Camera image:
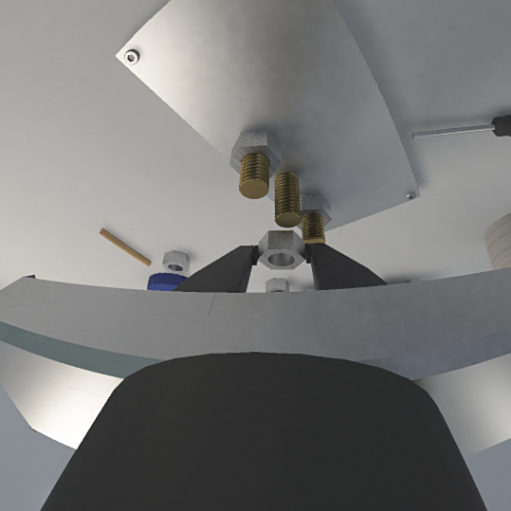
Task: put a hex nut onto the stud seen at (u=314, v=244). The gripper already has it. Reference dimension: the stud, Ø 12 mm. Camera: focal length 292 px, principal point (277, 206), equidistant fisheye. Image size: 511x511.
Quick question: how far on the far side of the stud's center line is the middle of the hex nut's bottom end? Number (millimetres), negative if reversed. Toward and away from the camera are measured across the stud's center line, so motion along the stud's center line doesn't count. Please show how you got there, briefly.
Leading end at (281, 241), stud at (314, 244)
Gap along the axis ≈ 2.1 mm
Pushed straight on, it lands at (281, 237)
Its miss has a component of 8.8 px to the near side
Scale that way ≈ 1.04 px/mm
Offset = 8.8 / 1.04 = 8.5 mm
Final answer: -8.5
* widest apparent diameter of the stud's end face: 23 px
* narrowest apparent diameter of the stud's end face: 11 px
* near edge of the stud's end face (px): (314, 238)
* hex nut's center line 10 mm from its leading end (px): (281, 259)
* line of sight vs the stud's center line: 60 degrees
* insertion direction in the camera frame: [-0.01, -0.79, 0.61]
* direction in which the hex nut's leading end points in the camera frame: [0.03, -0.77, 0.64]
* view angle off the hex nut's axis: 57 degrees
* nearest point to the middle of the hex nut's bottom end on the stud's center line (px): (314, 248)
